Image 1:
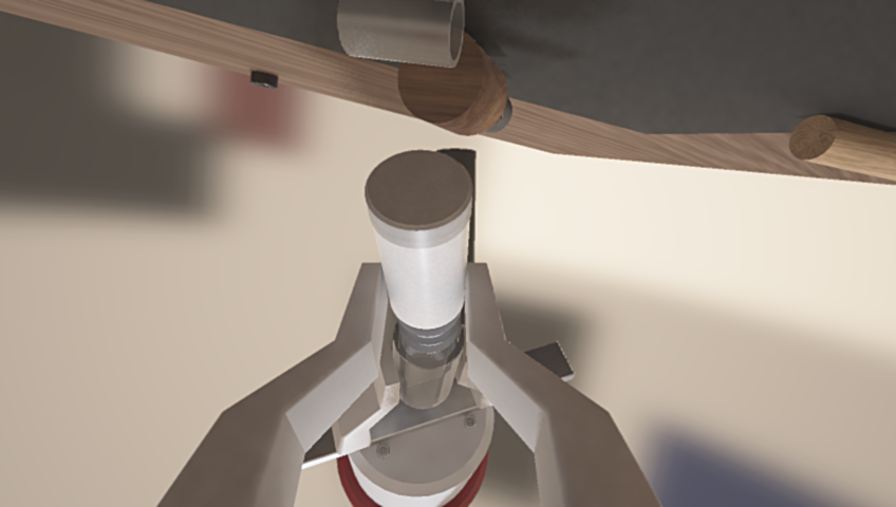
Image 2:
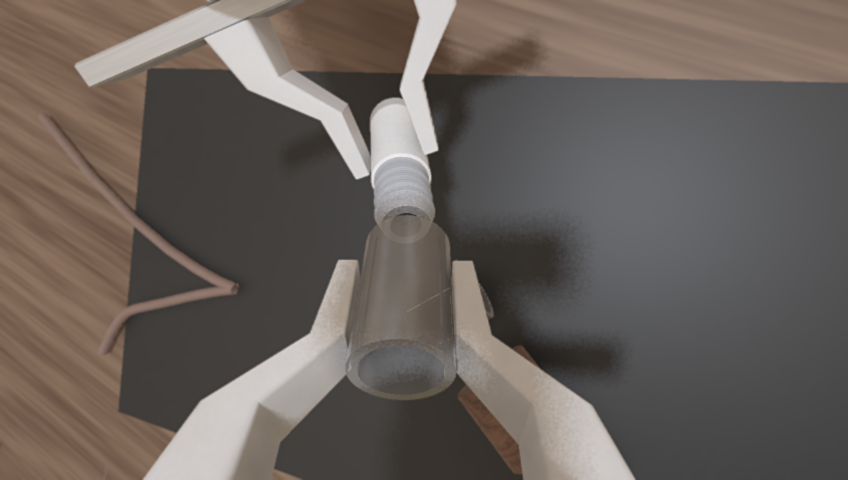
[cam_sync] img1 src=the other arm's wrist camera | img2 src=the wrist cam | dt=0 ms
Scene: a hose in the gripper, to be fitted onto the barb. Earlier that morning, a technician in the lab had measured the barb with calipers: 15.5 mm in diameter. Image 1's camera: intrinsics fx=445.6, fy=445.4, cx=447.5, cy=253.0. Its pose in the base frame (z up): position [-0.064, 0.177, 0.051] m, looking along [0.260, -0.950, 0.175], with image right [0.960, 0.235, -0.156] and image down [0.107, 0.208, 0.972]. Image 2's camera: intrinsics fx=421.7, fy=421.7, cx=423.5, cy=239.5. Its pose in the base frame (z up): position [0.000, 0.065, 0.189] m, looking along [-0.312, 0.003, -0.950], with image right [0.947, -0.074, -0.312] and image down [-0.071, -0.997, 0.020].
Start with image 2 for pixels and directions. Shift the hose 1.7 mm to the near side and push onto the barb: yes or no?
No. Tilt the hose's tail end 6° right, pivoting on its leading end. Then make that move, and push it straight on.
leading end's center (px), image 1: (429, 334)
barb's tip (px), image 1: (430, 331)
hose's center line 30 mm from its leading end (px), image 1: (423, 375)
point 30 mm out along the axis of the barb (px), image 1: (433, 370)
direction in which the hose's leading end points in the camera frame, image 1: [0.10, -0.59, -0.80]
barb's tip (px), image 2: (406, 225)
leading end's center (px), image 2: (408, 247)
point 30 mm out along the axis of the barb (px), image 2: (416, 324)
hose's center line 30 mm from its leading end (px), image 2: (401, 356)
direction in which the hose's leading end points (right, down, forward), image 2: [0.01, -0.66, 0.75]
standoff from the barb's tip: 6.1 mm
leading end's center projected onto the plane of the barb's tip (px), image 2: (406, 230)
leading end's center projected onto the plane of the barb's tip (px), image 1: (428, 325)
